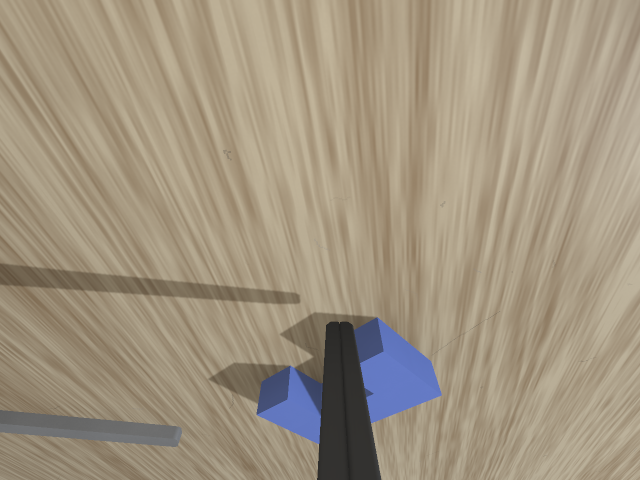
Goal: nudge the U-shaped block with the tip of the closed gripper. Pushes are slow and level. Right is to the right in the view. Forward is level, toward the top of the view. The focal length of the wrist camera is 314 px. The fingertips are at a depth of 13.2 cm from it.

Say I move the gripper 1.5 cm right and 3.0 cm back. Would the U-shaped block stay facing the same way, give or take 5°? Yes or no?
No
